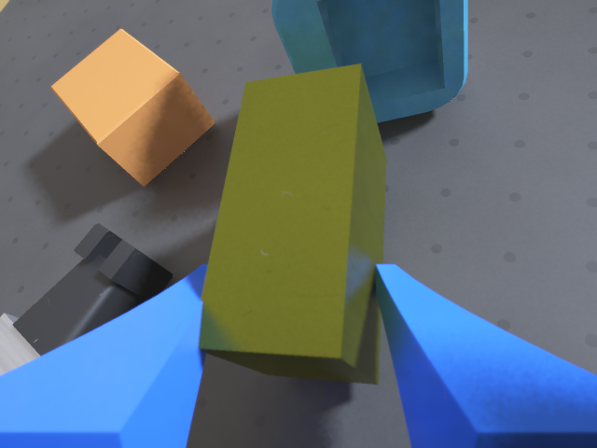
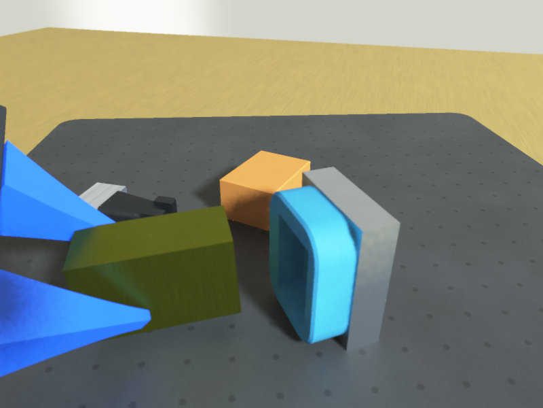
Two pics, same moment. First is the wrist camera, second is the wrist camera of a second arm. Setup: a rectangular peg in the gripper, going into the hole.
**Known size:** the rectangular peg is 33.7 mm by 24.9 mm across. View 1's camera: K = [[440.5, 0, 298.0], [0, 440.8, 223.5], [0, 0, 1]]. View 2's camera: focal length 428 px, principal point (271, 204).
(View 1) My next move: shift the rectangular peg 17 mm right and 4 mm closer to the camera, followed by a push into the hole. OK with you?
No. Tilt the rectangular peg's rear end 7° right and 4° closer to the camera, pivoting on its tip. Then make that move, and guide it straight in.
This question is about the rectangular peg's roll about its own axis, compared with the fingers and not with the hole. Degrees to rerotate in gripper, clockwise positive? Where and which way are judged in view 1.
+19°
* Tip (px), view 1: (323, 124)
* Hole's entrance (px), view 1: (386, 49)
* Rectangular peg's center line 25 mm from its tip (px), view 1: (312, 219)
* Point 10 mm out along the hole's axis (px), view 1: (391, 78)
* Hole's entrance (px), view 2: (291, 270)
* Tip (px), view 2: (232, 258)
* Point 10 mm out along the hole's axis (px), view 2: (265, 276)
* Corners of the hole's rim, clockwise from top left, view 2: (279, 213), (308, 252), (303, 329), (277, 285)
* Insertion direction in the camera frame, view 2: [0.93, -0.17, 0.31]
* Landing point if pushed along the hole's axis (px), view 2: (274, 248)
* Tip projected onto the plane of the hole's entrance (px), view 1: (321, 72)
